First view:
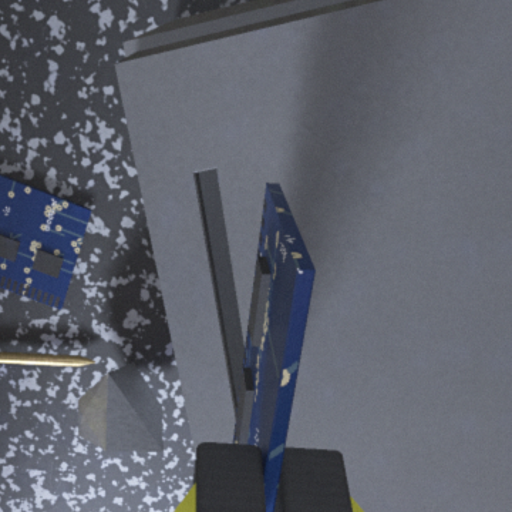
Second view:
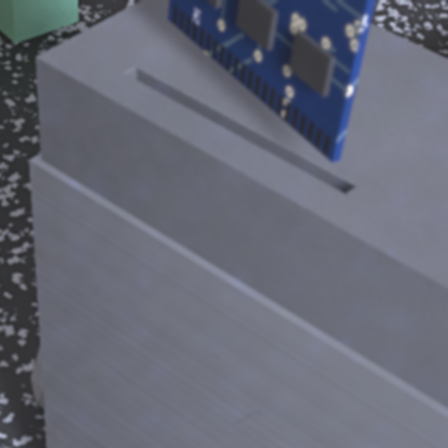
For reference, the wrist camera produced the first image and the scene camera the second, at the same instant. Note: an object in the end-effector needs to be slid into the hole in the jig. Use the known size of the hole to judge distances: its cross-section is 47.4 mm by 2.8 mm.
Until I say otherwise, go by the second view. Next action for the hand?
Tilt the object's rear end 3 degrees to the left, pivoting on its leading end. Turn it 15 degrees anticlockwise, as seen from its rear end. Shift the object 1.5 mm to the left and 1.7 mm nearer to the camera. Then push it straight in.

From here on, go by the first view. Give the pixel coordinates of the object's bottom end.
(249,357)

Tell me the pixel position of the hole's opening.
(233,339)

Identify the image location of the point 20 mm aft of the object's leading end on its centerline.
(260,429)

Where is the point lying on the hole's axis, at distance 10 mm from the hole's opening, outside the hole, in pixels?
(232,367)

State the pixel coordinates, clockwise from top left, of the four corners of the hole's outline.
(194,173), (216,168), (264,475), (247,477)

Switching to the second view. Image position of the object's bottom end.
(248,86)

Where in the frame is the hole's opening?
(235,126)

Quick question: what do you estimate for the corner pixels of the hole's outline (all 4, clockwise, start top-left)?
(125,72), (136,66), (356,184), (345,192)

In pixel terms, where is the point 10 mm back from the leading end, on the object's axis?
(256,32)

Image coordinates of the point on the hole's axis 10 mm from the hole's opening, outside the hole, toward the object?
(239,74)

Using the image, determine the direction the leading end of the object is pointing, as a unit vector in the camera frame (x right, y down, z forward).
[-0.10, 0.71, 0.70]

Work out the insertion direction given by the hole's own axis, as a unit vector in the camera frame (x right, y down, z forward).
[-0.05, 0.69, 0.72]

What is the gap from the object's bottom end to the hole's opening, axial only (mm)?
6.8

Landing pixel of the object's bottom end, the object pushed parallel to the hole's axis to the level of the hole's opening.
(245,121)

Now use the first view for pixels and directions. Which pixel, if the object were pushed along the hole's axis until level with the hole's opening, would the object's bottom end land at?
(248,338)

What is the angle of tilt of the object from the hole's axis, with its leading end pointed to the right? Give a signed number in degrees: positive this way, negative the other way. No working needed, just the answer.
-3
